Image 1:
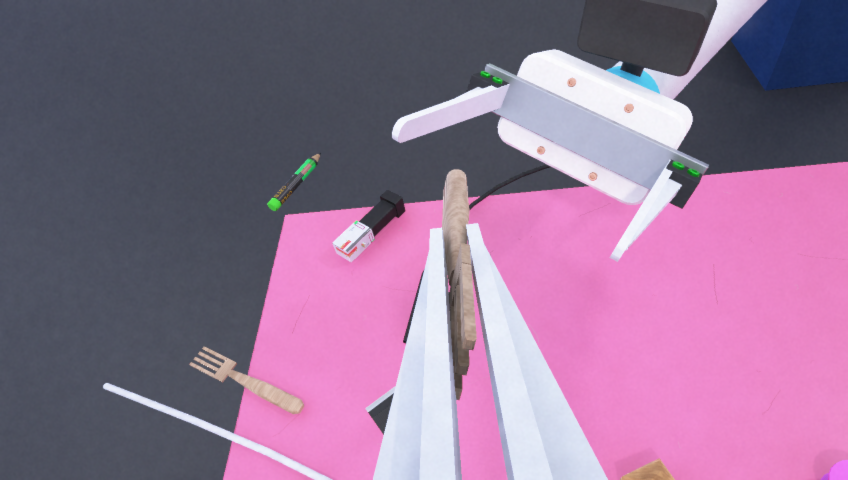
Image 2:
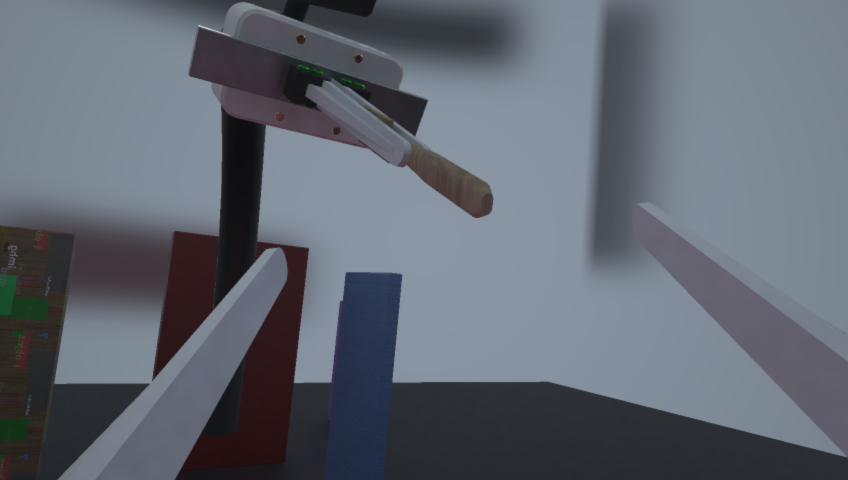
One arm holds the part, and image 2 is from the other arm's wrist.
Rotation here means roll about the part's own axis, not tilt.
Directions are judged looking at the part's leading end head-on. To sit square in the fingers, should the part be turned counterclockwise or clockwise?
clockwise
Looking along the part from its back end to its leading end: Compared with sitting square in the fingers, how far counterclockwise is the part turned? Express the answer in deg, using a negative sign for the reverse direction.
-19
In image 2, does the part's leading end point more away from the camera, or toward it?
toward
